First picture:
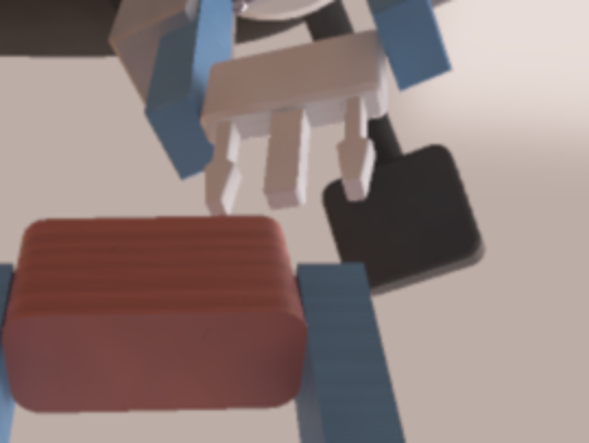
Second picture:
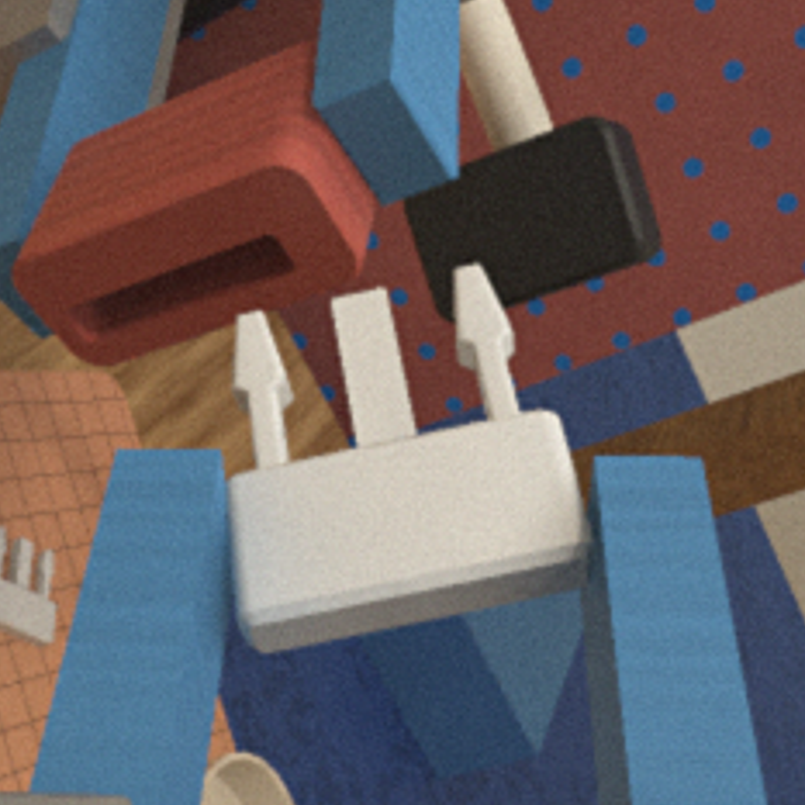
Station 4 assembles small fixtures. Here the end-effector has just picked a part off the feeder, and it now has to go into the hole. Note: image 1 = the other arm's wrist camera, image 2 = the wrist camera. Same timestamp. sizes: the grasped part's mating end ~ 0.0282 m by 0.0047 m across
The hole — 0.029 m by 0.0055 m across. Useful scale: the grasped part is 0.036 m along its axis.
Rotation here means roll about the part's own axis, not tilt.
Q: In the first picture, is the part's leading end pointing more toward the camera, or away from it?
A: Toward
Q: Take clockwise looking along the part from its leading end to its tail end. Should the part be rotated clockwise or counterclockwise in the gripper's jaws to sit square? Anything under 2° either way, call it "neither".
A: Counterclockwise
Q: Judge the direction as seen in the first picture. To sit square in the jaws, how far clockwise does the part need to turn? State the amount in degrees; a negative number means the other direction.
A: -7
